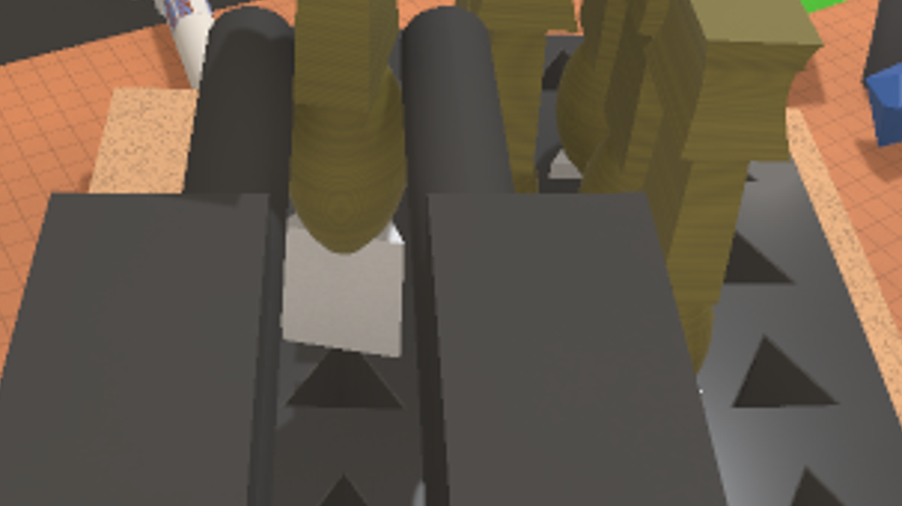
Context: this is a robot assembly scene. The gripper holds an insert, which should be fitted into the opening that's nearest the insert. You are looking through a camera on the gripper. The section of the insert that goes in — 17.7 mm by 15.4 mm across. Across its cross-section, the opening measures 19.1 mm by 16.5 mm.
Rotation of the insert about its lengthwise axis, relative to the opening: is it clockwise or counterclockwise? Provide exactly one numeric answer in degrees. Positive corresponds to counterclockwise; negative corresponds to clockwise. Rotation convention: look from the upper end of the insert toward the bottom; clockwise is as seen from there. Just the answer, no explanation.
-12

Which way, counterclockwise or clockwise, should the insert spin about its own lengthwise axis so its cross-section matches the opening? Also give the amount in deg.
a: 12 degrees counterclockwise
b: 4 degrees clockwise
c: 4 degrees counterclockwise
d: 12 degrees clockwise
a

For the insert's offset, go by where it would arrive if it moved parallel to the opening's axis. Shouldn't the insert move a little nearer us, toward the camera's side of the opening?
No

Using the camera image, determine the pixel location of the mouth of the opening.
(344, 380)

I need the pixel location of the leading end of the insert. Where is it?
(348, 326)

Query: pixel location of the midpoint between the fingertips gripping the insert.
(348, 46)

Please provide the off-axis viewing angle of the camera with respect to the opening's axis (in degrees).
42

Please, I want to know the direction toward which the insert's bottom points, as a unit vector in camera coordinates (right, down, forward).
[0.00, 0.82, 0.57]

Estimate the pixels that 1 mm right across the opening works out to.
6.2

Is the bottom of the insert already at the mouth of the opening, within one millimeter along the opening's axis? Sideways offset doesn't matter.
No

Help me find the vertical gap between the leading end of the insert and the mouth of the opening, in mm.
15.7

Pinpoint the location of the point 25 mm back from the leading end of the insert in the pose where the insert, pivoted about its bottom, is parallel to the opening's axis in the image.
(355, 198)

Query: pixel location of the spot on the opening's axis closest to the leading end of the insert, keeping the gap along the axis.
(348, 311)

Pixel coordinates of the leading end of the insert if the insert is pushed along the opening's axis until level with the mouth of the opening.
(344, 395)
